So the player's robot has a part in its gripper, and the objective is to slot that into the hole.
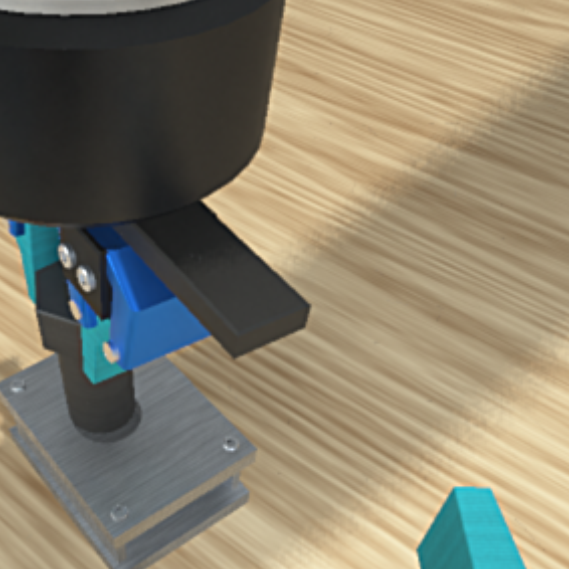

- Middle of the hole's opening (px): [107, 414]
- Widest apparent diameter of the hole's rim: 69 px
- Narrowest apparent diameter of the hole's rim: 54 px
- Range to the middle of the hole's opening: 22.2 cm
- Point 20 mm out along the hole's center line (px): [101, 371]
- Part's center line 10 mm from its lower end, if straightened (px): [99, 389]
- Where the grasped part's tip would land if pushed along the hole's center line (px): [102, 412]
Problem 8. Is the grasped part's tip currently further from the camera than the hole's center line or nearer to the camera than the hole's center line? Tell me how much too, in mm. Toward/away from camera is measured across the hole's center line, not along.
Further, 1.2 mm
